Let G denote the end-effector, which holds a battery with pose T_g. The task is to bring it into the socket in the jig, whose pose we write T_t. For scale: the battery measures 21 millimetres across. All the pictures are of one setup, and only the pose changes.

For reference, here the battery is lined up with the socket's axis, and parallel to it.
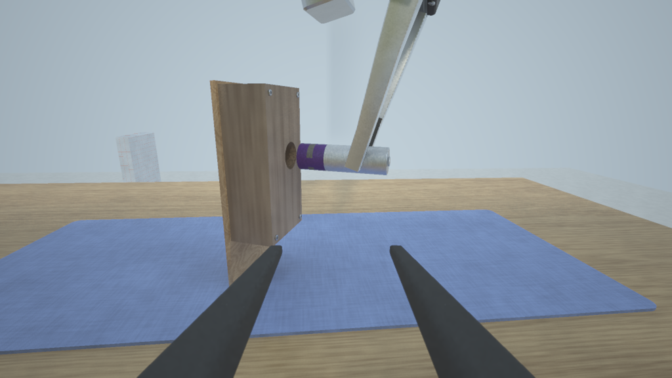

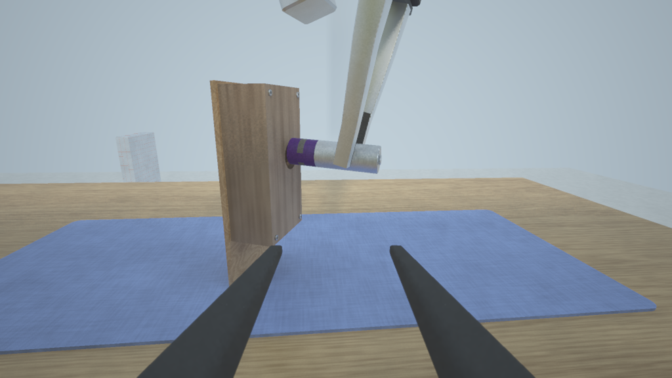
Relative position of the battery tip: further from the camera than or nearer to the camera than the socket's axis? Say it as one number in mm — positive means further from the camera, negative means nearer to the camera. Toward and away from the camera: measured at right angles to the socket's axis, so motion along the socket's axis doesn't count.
-5.3
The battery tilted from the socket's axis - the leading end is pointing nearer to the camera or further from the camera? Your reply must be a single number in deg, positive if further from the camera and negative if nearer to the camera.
-1
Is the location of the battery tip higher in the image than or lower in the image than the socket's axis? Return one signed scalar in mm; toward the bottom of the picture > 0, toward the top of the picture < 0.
-3.8
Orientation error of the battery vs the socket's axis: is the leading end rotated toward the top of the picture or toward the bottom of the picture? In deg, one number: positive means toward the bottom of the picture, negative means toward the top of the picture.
-3
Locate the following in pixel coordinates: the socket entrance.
[290, 155]

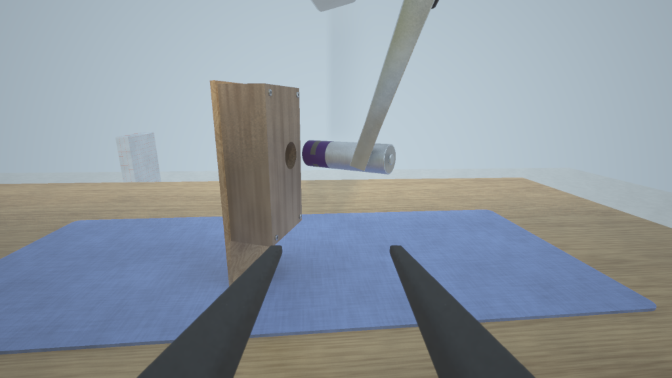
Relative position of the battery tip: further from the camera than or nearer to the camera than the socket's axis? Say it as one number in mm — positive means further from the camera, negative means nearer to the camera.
2.9
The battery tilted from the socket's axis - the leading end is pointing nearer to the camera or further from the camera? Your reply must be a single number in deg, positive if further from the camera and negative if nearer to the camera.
17
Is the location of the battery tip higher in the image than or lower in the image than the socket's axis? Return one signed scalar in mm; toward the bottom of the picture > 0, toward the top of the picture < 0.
-2.8
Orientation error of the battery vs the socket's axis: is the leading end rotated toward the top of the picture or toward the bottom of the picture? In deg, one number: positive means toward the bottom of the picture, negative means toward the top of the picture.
-1
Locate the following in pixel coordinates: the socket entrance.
[290, 155]
